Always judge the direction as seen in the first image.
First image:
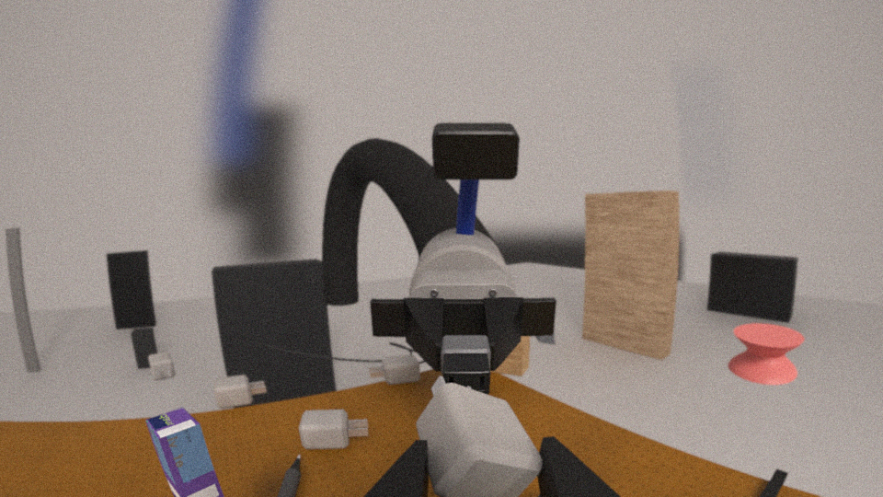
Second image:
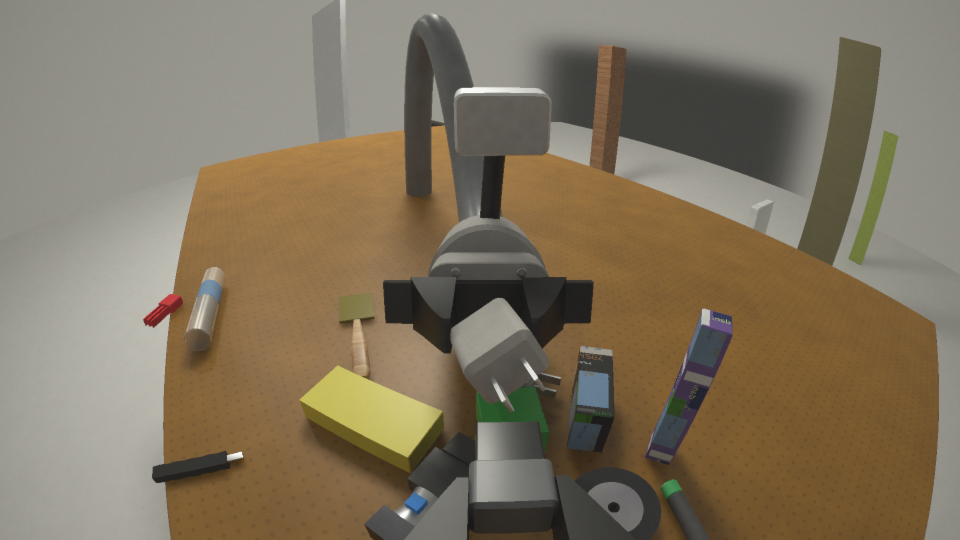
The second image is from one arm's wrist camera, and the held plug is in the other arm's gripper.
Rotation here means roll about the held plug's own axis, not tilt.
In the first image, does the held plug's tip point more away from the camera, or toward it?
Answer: away

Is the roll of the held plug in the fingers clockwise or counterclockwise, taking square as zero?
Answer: clockwise
